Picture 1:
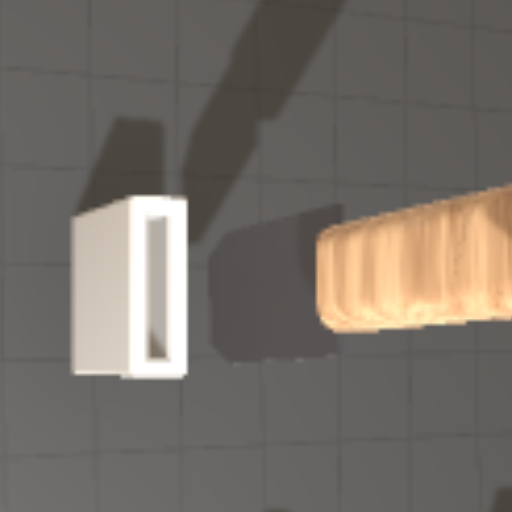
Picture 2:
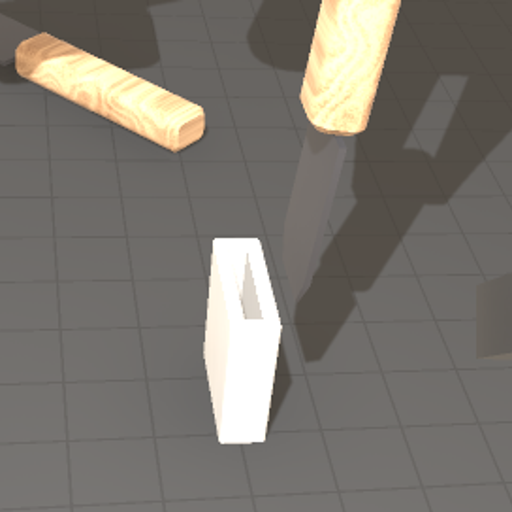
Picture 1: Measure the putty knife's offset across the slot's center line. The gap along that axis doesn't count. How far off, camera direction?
10 mm too far from the camera.
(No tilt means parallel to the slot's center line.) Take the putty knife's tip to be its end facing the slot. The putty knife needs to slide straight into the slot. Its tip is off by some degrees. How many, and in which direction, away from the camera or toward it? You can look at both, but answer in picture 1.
5.9 degrees, toward the camera.
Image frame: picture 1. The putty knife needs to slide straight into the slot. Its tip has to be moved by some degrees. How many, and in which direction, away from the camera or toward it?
5.9 degrees, away from the camera.
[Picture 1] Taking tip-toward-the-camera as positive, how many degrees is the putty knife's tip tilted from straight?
5.9 degrees
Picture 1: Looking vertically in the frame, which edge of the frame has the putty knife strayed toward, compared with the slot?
The bottom edge
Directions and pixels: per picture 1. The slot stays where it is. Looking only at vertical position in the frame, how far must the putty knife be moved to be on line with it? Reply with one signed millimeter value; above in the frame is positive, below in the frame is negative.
+5 mm
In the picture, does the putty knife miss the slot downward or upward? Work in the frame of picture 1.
It misses downward in the picture.
